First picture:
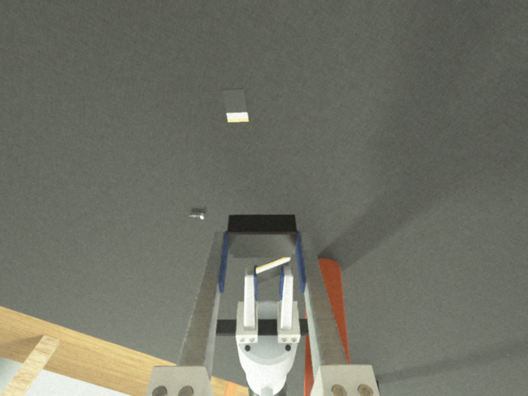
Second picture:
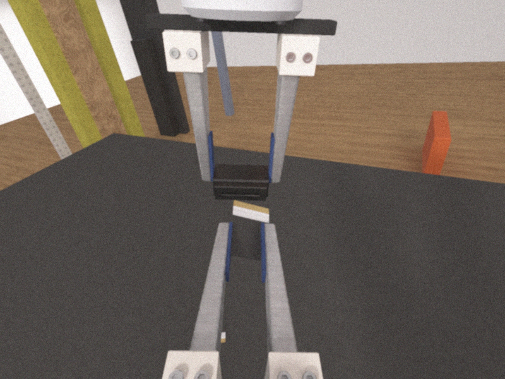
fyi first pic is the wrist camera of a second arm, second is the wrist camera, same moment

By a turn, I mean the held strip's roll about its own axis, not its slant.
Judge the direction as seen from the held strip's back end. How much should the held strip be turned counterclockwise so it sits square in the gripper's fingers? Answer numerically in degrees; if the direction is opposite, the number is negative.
22
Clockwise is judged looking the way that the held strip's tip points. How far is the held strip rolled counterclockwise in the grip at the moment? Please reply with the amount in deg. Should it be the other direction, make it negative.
-22
